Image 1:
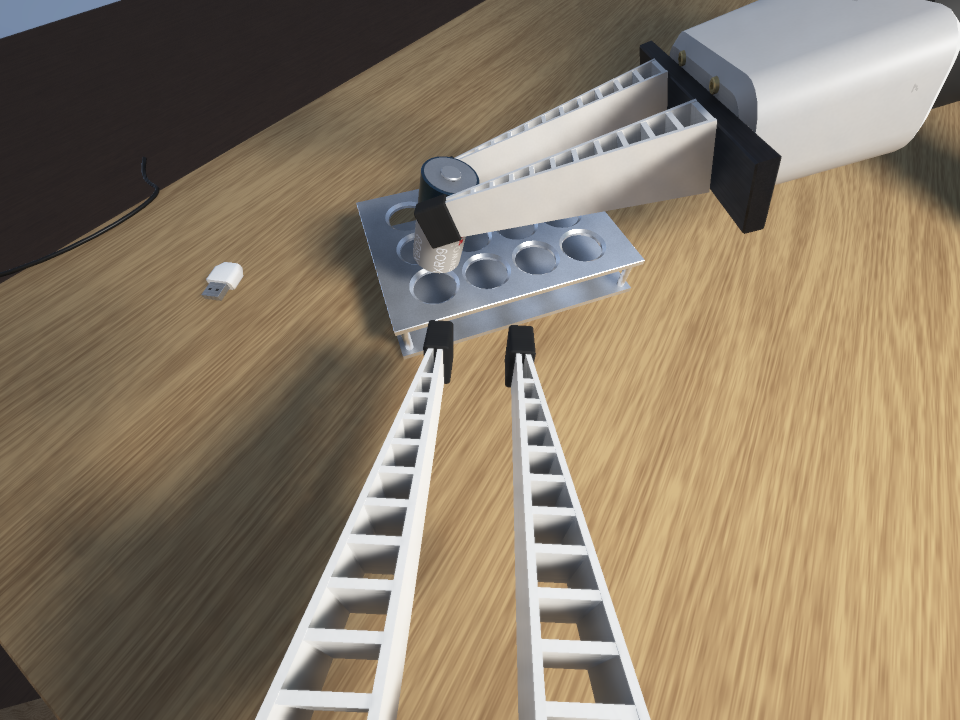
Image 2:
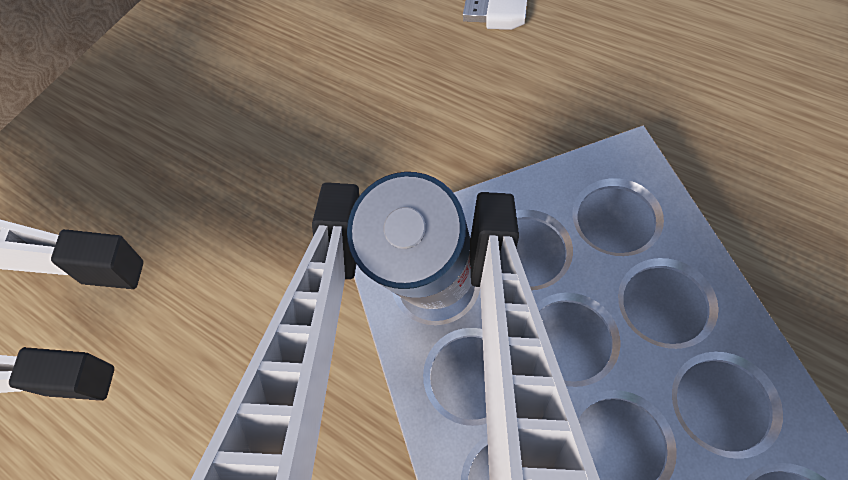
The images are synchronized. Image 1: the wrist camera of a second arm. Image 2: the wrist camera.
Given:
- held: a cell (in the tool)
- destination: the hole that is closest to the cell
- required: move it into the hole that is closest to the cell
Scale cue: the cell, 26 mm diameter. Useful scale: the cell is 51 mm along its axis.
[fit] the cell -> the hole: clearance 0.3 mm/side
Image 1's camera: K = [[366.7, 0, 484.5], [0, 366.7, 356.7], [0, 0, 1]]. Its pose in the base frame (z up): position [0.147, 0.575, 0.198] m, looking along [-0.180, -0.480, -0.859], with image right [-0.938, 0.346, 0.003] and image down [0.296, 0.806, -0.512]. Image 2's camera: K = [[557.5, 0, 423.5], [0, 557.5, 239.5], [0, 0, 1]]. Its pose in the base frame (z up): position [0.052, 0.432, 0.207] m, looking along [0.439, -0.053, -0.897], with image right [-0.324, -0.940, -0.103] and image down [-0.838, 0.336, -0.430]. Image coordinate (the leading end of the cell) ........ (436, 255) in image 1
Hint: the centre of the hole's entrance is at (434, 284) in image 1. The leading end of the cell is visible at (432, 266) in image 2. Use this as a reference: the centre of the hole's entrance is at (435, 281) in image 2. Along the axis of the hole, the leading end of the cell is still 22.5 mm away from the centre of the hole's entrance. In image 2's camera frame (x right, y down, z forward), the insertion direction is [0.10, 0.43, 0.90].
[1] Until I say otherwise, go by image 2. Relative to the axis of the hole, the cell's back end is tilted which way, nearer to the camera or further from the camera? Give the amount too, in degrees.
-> nearer, 12.8°
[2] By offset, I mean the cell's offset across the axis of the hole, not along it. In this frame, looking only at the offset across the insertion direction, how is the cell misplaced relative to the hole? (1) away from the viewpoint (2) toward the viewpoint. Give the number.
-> 2
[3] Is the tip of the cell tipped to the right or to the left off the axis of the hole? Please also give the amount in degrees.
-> right, 4.6°
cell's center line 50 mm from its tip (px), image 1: (450, 174)
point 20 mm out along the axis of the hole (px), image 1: (430, 260)
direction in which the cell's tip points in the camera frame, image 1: [-0.24, 0.47, 0.85]
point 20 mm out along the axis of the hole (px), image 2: (430, 258)
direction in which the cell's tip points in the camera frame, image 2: [0.13, 0.21, 0.97]
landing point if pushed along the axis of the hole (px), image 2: (438, 291)
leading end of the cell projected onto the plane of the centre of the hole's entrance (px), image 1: (440, 283)
